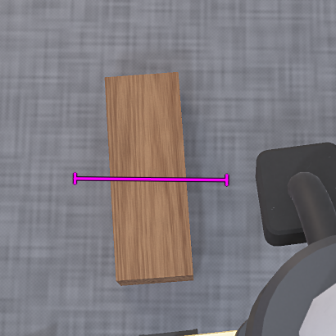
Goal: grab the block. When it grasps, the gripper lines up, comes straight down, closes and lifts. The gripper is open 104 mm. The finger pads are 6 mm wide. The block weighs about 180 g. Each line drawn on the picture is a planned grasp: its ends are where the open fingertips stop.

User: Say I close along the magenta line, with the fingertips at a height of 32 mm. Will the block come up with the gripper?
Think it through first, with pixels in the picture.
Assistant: Open fingertips: (74, 178) and (226, 180)
Way in: clear.
The fingers overlap it by 10 mm from their tips.
Width at the pads: 50 mm
Once gripped, the pads press on it about 5° from head-on.
Weight: about 180 g
Center of mass: (149, 179), 2 mm horizontally from the middle of where it's gripped
The pads can hold that.
Answer: Yes.
